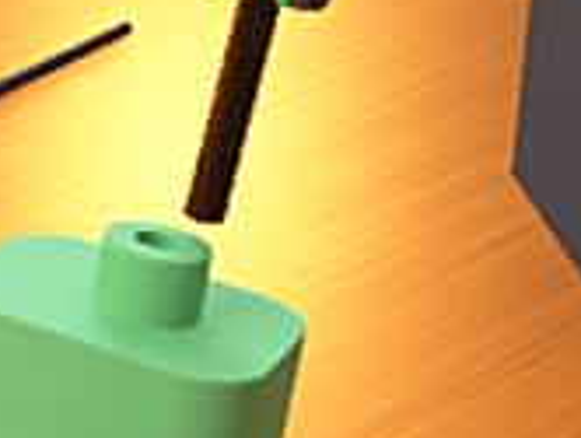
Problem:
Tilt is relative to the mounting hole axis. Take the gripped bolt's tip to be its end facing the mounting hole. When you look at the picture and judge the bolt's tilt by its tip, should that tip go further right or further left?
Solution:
The tip should go further right.
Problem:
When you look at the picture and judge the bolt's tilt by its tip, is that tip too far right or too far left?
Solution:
The tip is too far left.
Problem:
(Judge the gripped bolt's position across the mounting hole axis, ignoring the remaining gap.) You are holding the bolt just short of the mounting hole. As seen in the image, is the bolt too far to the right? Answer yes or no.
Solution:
Yes
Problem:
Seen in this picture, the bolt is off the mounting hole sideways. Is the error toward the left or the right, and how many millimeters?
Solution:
Toward the right, 6.6 mm
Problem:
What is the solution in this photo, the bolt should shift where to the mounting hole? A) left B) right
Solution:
A
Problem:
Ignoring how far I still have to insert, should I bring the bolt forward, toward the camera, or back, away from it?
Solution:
I should bring it forward.
